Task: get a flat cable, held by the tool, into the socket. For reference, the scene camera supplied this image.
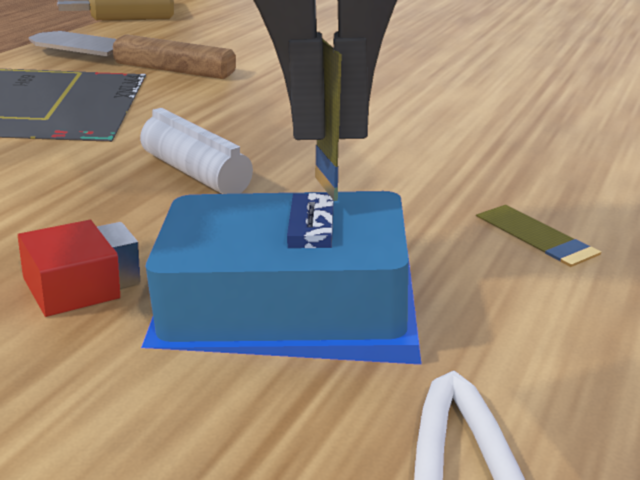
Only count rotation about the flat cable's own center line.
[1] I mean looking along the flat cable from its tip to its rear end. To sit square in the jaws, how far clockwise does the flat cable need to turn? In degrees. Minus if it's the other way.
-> -22
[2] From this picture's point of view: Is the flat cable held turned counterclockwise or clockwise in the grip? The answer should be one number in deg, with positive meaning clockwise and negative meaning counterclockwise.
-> -22
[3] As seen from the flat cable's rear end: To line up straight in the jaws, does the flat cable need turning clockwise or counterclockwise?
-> clockwise
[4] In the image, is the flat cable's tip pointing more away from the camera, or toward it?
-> away
